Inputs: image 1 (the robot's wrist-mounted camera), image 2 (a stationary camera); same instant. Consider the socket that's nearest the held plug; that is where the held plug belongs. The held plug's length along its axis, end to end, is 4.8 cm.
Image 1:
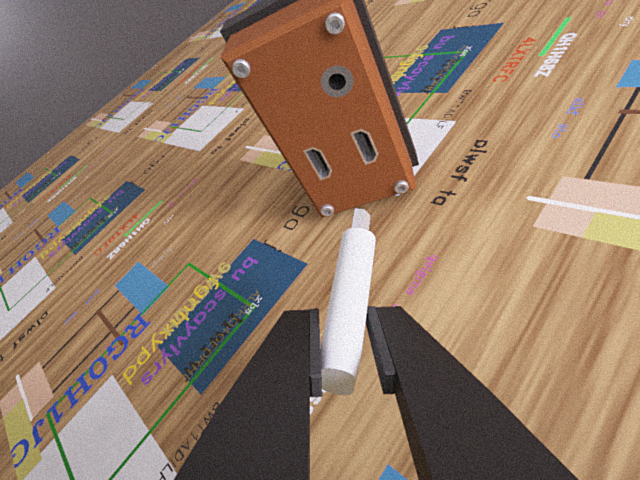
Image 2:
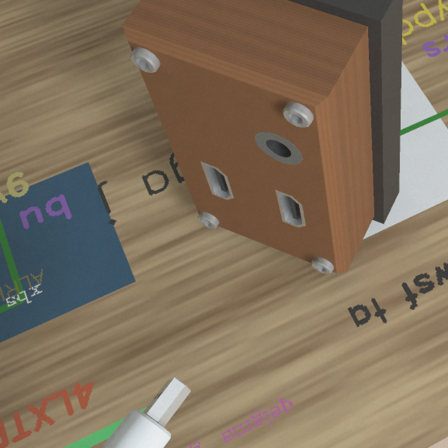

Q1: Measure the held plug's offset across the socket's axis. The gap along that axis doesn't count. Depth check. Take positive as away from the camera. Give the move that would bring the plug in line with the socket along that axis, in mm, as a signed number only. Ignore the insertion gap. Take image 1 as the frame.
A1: +5.3
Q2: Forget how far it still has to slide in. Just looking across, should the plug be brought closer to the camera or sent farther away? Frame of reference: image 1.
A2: farther away
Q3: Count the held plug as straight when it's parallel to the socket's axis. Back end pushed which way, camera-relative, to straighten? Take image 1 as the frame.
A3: Toward the camera.
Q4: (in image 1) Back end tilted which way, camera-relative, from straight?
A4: Away from the camera.
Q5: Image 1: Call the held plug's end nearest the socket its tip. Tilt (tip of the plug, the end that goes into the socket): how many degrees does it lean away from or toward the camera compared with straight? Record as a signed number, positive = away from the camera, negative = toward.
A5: -3°
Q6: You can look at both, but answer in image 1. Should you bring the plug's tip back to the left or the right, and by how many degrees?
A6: The left, 9°
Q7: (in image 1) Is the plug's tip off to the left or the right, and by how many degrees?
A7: The right, 9°
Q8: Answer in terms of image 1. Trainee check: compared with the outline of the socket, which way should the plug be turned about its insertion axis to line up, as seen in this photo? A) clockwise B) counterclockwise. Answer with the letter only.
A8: B
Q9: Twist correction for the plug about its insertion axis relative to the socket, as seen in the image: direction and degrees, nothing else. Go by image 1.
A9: counterclockwise 24°
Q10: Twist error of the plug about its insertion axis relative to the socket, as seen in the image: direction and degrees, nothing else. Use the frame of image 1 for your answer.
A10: clockwise 24°
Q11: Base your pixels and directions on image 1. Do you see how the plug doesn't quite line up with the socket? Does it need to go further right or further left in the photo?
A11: It needs to go further right.
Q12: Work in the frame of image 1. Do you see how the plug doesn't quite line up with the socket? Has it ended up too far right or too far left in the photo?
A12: It's ended up too far left.
